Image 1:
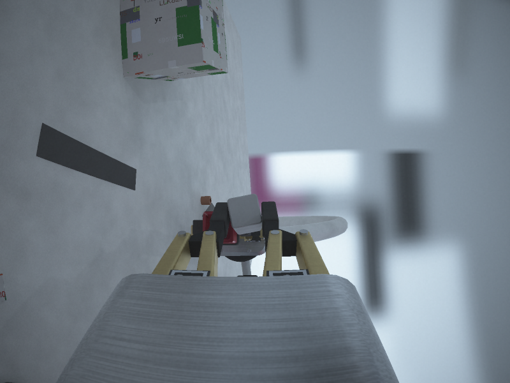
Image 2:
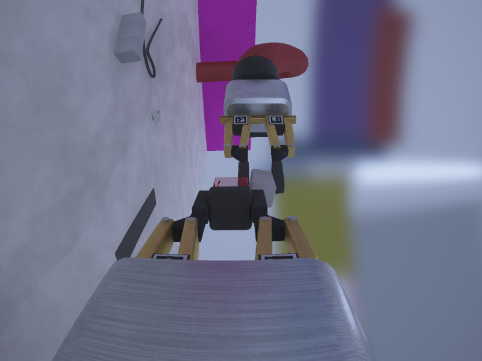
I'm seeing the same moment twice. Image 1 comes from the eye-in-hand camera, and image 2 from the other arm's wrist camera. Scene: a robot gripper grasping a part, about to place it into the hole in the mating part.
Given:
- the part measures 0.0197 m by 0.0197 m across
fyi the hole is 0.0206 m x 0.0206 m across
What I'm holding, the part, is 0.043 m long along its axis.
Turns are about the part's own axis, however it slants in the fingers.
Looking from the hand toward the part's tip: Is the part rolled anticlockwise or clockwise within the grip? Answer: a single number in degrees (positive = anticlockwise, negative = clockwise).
10
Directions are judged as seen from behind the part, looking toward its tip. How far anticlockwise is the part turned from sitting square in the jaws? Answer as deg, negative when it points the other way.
10
